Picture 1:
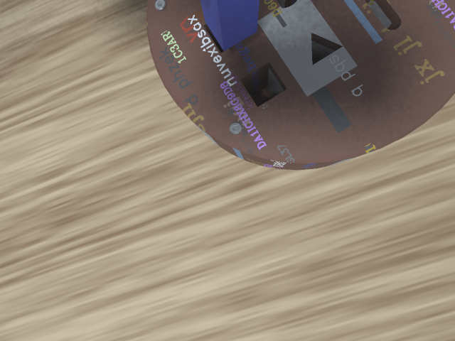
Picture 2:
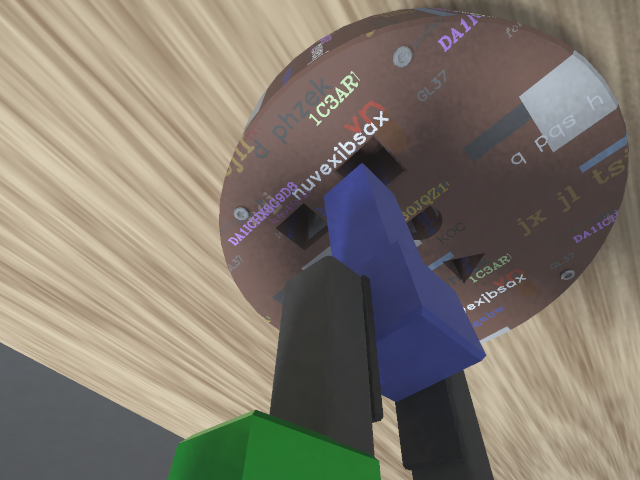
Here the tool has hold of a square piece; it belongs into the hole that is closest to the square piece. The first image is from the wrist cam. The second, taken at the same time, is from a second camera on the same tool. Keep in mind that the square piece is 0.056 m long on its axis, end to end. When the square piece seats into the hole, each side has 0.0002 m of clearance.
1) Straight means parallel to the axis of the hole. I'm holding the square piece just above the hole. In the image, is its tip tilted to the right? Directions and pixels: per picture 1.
No
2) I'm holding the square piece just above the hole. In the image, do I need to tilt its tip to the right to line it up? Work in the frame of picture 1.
Yes
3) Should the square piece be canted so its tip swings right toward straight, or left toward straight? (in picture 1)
Right
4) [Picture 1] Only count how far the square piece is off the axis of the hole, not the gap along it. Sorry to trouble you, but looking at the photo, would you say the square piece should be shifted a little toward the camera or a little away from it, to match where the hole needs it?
away
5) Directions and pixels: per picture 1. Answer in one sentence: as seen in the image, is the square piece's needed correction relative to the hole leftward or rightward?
Its needed correction is leftward.
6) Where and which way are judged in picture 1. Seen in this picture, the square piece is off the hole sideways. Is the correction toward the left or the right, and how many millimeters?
Toward the left, 2 mm
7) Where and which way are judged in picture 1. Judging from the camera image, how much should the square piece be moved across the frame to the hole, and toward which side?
2 mm toward the left
